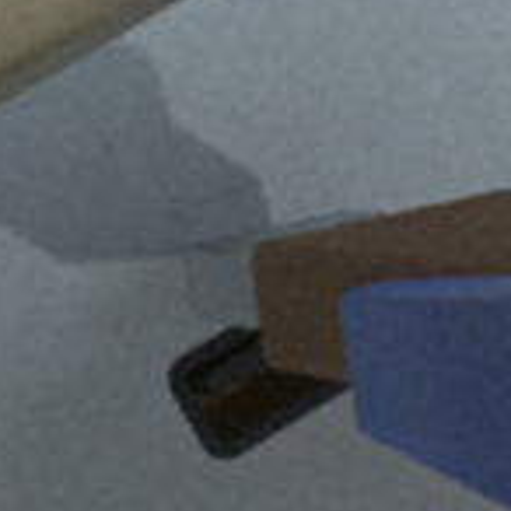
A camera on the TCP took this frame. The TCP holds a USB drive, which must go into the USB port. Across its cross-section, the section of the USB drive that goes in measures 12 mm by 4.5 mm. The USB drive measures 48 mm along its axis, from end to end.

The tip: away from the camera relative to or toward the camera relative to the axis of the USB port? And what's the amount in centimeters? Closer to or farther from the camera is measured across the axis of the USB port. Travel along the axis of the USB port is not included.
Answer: Toward, 0.28 cm
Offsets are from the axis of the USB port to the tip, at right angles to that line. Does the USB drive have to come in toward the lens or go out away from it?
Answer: out
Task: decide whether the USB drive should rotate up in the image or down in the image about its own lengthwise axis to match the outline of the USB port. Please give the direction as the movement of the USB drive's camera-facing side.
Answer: Down
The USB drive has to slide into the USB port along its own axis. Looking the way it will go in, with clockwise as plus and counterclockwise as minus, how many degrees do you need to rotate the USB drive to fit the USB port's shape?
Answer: -19°
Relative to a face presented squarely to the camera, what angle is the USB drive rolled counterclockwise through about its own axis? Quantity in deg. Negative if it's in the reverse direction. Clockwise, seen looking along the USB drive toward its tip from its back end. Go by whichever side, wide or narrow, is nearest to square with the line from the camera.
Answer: 17
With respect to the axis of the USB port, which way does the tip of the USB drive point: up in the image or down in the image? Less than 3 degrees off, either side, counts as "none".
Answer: Up
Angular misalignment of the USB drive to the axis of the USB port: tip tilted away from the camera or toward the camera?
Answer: Toward
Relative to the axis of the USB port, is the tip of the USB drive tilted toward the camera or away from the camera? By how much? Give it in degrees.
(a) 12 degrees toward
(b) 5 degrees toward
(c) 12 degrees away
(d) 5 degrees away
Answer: a
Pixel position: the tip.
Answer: [269, 263]
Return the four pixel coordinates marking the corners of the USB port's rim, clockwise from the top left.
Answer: [181, 375], [348, 274], [388, 344], [221, 446]
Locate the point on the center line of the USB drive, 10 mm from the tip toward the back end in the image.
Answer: [366, 274]
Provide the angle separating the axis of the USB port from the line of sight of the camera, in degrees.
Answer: 21 degrees
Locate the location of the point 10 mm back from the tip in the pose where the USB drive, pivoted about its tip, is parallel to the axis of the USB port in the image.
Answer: [332, 261]
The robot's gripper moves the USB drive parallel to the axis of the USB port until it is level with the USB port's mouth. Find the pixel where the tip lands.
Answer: [241, 264]
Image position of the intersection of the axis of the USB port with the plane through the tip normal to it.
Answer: [314, 362]
